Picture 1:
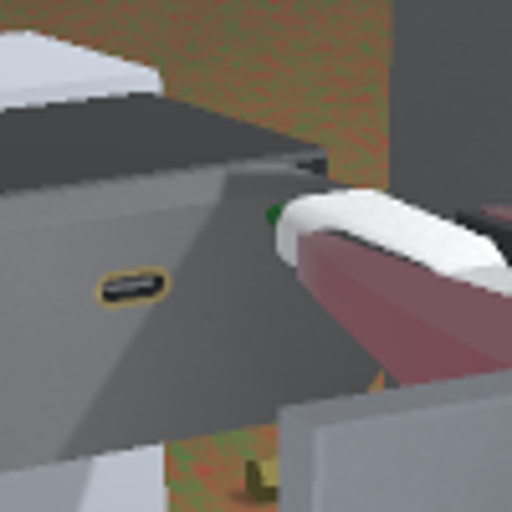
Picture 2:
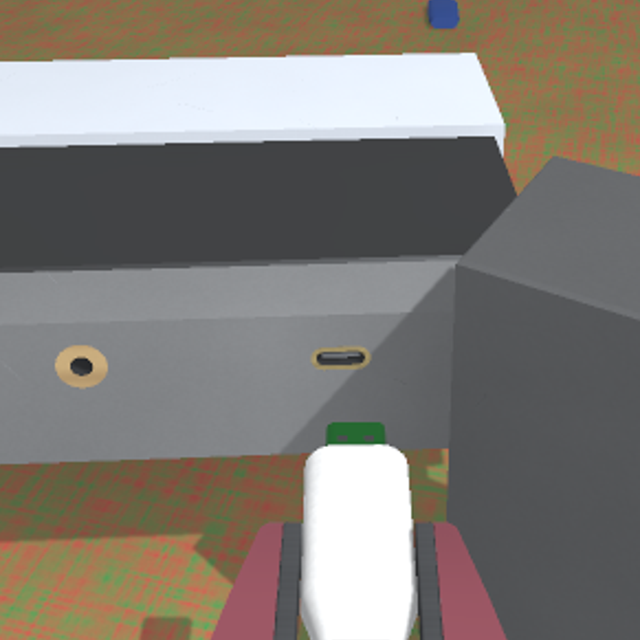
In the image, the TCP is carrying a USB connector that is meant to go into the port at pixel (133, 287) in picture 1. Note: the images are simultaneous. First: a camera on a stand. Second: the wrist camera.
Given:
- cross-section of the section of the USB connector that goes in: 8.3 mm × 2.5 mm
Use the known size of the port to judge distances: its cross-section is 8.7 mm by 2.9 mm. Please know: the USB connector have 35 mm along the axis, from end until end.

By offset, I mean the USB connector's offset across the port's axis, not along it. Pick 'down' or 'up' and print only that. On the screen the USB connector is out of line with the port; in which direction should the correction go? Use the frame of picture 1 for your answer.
down

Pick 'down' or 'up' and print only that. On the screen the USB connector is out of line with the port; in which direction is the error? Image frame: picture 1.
up

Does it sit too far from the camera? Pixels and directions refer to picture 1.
No.

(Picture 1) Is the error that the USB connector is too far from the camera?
No
